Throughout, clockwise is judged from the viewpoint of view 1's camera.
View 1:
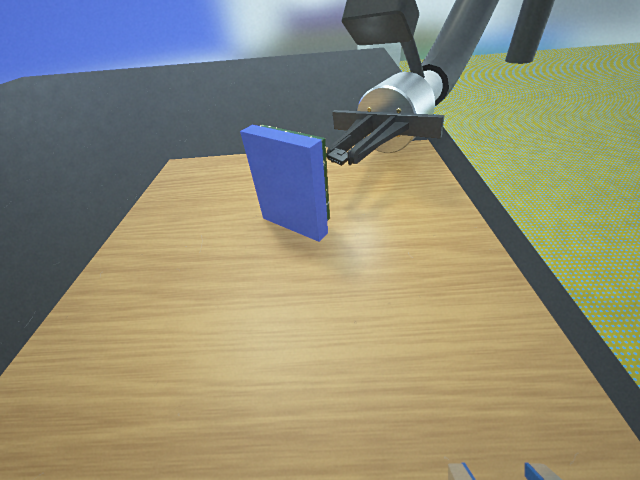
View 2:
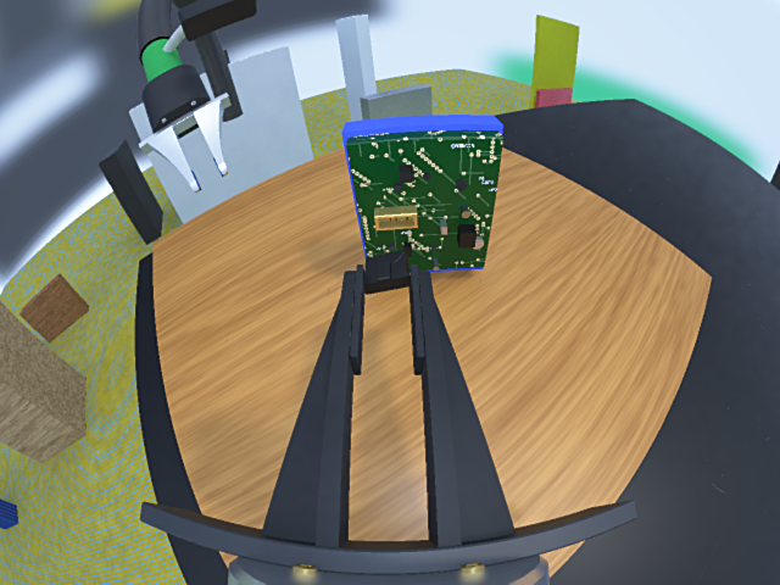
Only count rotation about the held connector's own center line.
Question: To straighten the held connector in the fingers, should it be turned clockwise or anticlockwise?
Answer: anticlockwise
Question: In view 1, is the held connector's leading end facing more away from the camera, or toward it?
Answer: toward
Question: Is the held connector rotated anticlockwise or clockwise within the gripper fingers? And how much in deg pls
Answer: clockwise, 16 degrees
